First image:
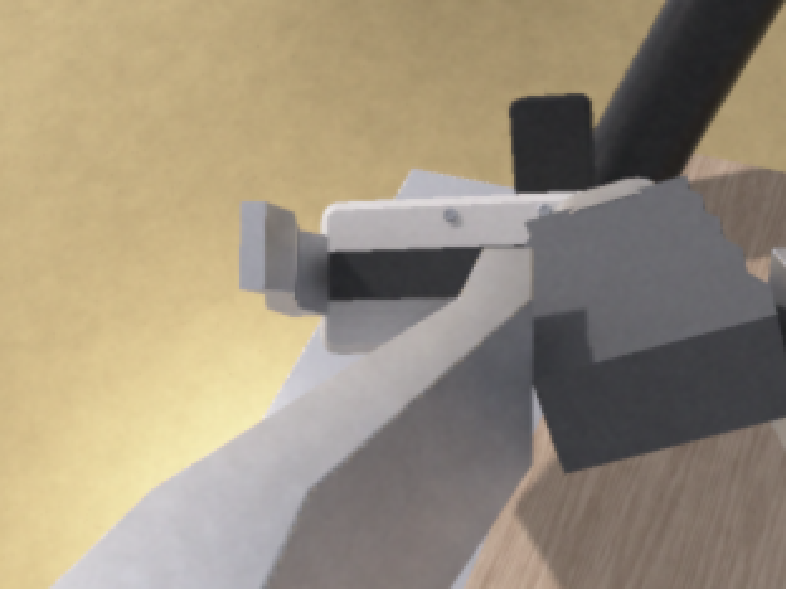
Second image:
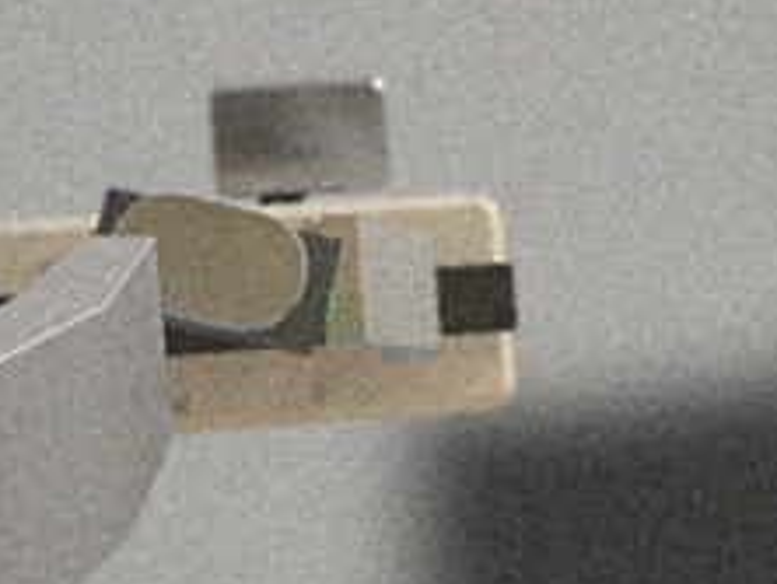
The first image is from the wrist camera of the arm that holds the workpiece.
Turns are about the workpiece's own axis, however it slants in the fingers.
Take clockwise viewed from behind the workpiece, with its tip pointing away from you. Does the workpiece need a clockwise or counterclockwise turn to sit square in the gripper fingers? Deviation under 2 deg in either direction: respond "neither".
Clockwise

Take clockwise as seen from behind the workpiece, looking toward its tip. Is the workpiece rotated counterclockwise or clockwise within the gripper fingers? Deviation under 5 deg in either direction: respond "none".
Counterclockwise

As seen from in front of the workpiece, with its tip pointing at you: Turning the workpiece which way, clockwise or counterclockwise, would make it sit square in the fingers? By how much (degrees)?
Counterclockwise, 16.7 deg
